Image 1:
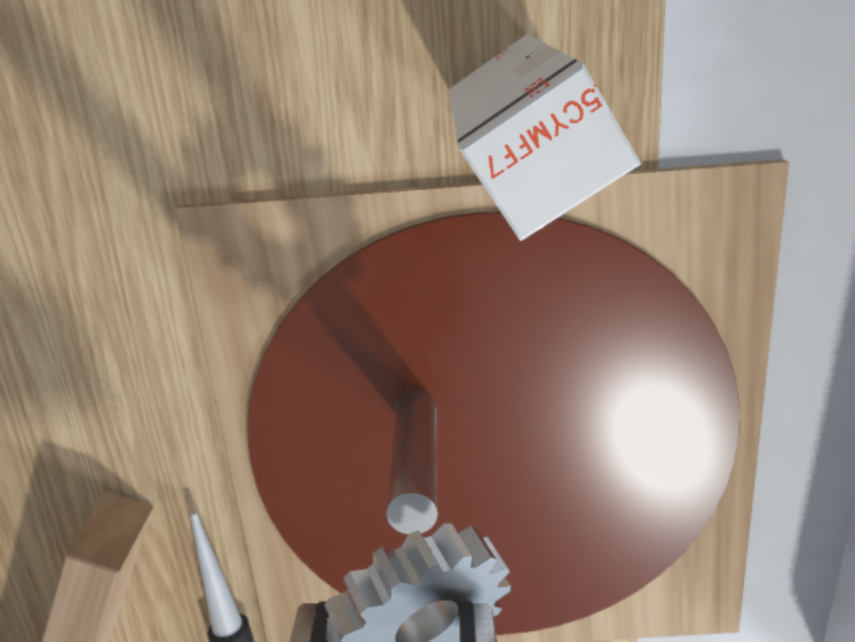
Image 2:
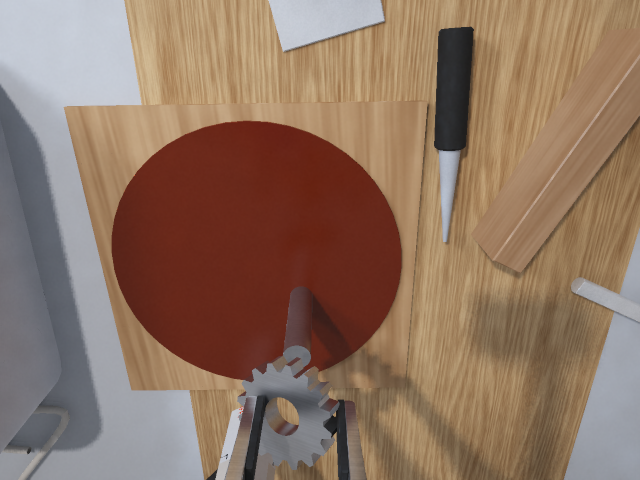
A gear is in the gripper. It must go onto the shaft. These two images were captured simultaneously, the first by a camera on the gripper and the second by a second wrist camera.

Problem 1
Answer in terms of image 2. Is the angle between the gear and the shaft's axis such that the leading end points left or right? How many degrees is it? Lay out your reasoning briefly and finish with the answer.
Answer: Leading end at (293, 406)
10 mm back along its center line: (279, 419)
If it were straight, that would be at (291, 428)
The difference has a component of 13.0 px left
At about 2.89 px/mm, that's 13.0 / 2.89 = 4.5 mm
Its rear end leans asin(4.5 / 10) = 27° that way, so its leading end points right
=> Right, 27°
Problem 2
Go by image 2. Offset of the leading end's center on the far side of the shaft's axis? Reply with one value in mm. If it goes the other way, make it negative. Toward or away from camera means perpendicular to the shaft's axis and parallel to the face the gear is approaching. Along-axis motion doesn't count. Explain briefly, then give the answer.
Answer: Image 2: leading end at (293, 406), shaft at (296, 357)
Image 1: leading end at (409, 590), shaft at (412, 514)
Let g be the gap along the axis, d the offset away from image 2's camera, and s the offset to the right in image 2
s ≈ 0.0 mm
In image 2 it looks 17.6 mm out along the axis: 0.62 g + 0.78 d = 17.6
In image 1 it looks 15.0 mm out along the axis: 0.61 g - 0.79 d + 0.01 s = 15.0
Solving: g = 26.5 mm, d = 1.5 mm
=> 1.5
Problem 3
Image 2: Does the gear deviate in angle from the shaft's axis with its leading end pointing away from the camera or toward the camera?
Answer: Away
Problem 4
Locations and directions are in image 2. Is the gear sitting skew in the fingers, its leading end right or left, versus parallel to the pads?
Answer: Right
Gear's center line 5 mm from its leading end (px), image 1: (419, 610)
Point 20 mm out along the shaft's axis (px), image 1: (410, 573)
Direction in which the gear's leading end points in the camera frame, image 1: [-0.45, -0.57, 0.69]
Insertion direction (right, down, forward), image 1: [0.00, -0.40, 0.92]
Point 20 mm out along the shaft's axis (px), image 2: (294, 391)
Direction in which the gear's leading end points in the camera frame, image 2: [0.43, -0.09, 0.90]
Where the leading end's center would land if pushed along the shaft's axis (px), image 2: (296, 359)
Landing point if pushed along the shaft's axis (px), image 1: (411, 509)
